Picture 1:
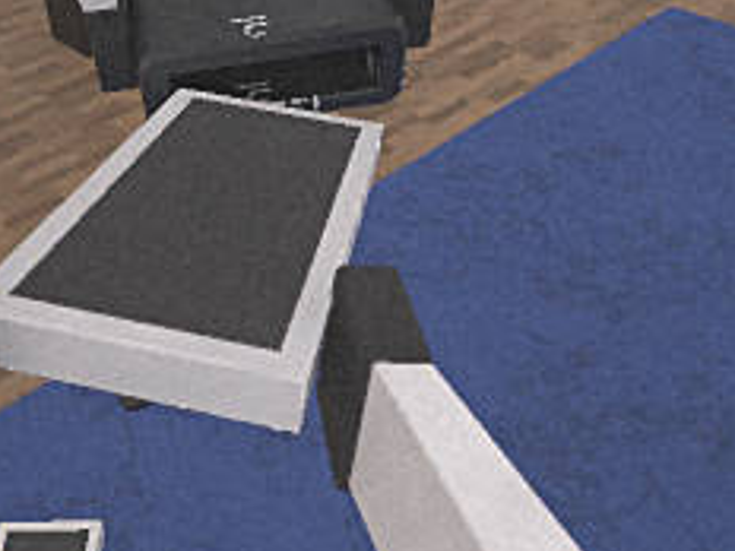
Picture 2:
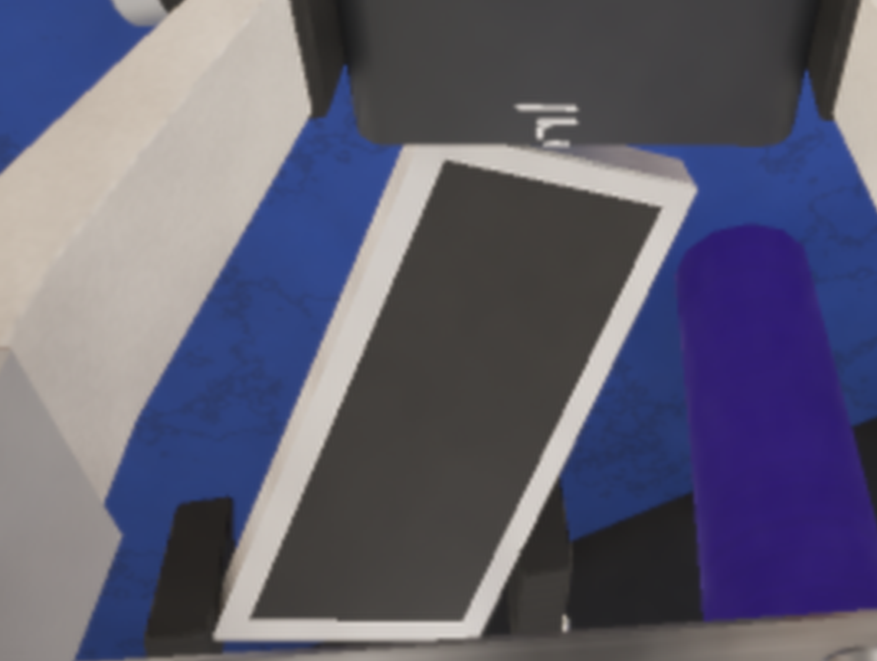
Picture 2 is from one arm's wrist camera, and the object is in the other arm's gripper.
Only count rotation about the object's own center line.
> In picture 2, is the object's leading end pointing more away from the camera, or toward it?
toward

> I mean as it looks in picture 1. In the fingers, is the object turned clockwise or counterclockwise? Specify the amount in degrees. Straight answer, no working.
2 degrees clockwise

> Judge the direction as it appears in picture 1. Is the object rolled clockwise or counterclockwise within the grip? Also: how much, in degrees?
2 degrees clockwise

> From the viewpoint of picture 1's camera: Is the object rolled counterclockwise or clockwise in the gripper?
clockwise
